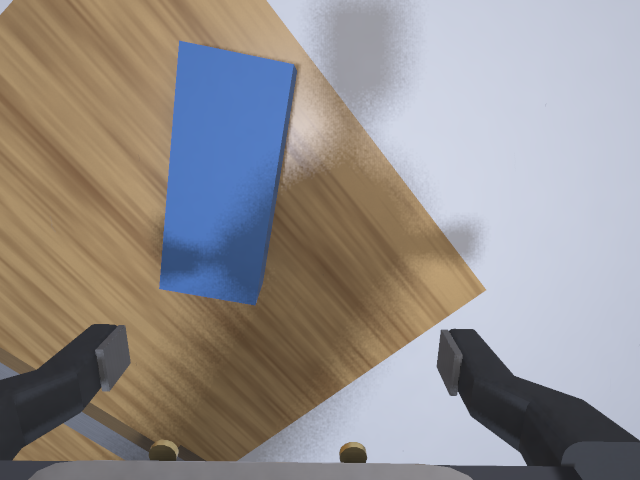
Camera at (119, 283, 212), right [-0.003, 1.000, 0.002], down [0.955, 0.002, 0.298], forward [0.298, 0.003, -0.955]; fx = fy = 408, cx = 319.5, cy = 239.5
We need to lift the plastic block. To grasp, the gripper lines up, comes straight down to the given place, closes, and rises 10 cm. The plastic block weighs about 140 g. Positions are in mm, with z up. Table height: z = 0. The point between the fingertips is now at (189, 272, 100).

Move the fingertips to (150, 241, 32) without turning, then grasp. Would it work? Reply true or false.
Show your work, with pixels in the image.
Open fingertips: (114, 183) and (333, 186)
Their height above the table: 32 mm
Way in: clear.
Between the pads: nothing. They close 3 mm short of it.
Answer: false
